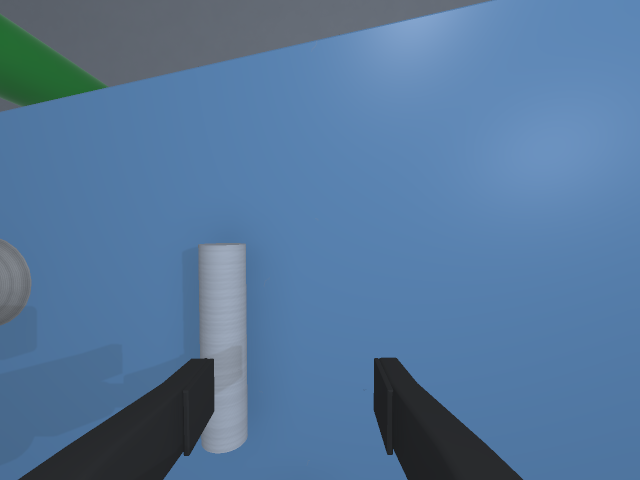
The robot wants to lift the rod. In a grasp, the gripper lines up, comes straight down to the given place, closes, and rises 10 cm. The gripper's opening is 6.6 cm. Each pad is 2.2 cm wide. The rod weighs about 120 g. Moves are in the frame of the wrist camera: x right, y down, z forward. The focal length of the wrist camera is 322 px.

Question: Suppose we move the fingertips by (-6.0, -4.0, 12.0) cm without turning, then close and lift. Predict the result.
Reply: It's held firmly, and lifts cleanly.

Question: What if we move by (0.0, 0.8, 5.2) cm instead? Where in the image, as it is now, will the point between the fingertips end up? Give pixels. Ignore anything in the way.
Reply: (301, 358)

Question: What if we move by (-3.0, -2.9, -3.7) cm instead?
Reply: (184, 344)

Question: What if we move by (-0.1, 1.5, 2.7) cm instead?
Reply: (295, 389)

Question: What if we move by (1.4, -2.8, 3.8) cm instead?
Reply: (327, 300)
